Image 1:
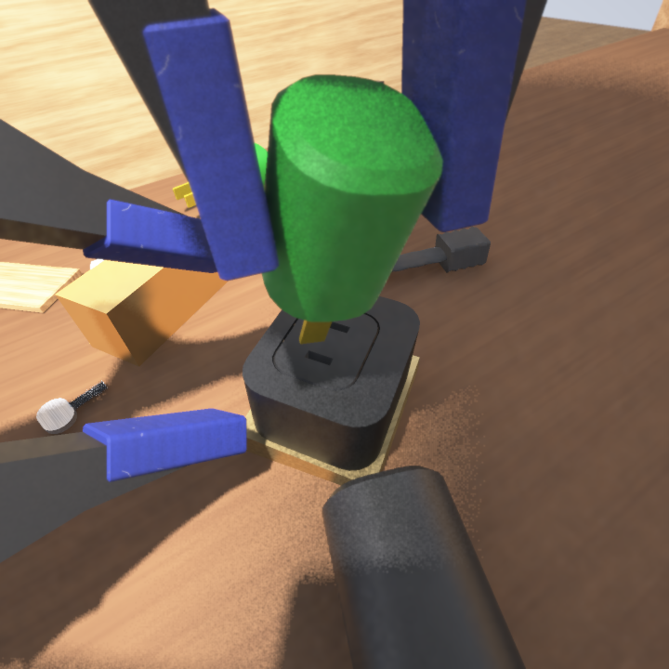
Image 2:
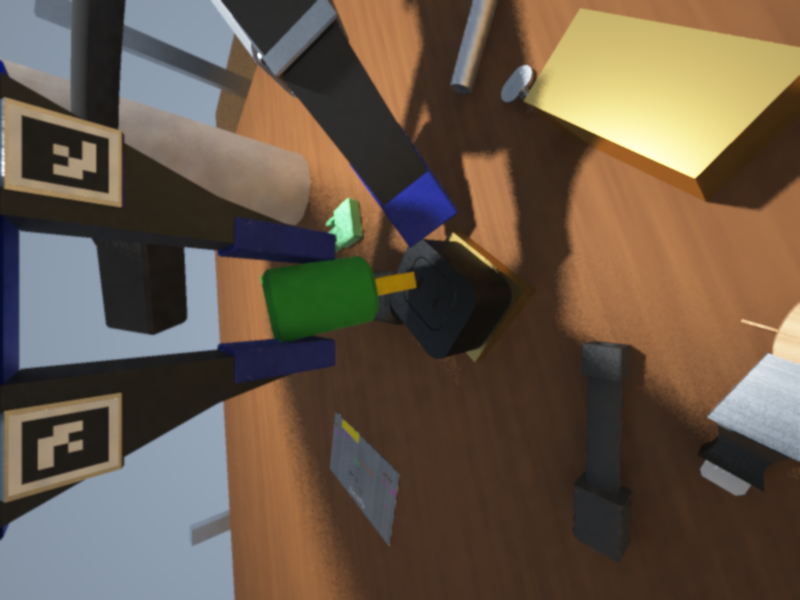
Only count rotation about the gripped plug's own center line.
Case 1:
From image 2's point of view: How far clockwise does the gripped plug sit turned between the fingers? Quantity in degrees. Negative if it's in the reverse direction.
2
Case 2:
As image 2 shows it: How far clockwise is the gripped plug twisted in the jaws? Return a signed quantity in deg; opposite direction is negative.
2
